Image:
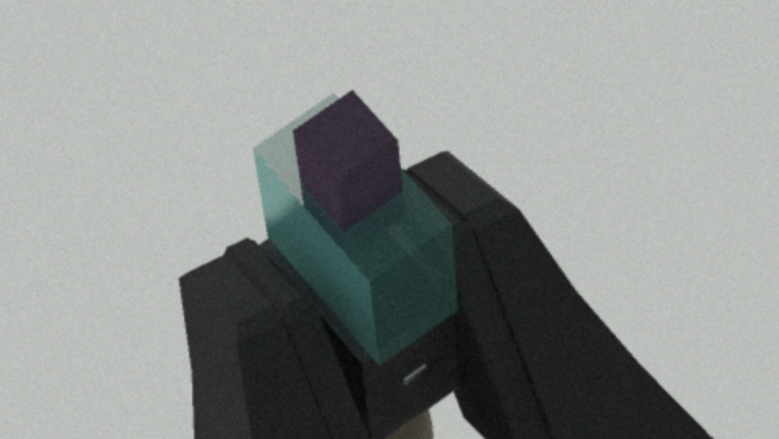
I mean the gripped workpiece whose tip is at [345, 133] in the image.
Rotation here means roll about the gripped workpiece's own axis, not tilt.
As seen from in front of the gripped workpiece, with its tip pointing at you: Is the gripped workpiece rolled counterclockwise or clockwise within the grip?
Counterclockwise

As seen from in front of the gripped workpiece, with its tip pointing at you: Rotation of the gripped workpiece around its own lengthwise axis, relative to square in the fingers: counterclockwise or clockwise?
Counterclockwise

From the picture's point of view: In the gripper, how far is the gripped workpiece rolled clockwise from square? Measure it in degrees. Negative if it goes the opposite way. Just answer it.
-10.4
